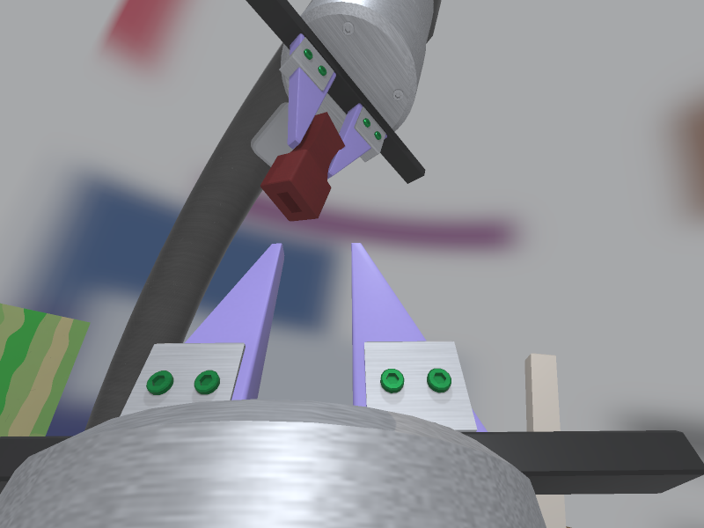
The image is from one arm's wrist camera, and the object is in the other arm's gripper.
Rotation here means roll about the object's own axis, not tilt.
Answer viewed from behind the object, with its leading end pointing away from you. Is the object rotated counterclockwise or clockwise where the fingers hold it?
Counterclockwise
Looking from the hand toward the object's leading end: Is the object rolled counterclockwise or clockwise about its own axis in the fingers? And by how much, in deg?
Counterclockwise, 18 degrees
